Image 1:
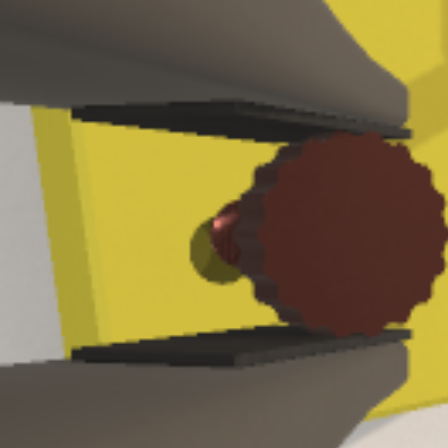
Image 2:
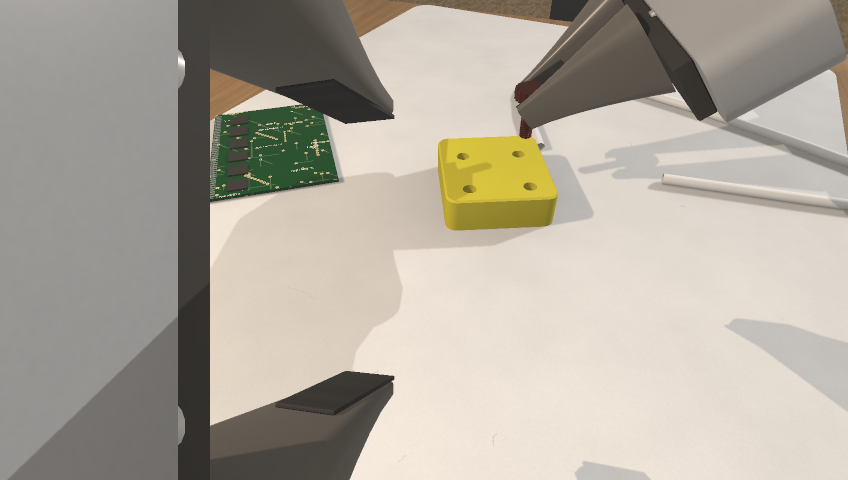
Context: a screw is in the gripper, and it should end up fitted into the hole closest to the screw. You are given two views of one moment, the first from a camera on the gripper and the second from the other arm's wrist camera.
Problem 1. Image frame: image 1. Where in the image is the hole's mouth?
(222, 250)
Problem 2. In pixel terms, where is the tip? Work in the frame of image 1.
(243, 234)
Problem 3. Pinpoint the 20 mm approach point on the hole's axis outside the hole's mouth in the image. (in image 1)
(303, 252)
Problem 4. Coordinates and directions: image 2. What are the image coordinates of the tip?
(525, 135)
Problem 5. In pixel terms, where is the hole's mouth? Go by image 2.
(518, 154)
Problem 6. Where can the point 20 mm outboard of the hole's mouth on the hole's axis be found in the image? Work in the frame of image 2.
(523, 116)
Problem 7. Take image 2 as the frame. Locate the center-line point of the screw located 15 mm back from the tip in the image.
(529, 106)
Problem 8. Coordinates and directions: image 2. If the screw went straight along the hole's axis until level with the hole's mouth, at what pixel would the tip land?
(522, 155)
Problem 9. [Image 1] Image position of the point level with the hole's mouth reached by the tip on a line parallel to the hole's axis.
(203, 234)
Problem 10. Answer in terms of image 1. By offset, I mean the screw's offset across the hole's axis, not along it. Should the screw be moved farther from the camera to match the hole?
Yes
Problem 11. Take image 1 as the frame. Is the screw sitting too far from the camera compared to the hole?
No
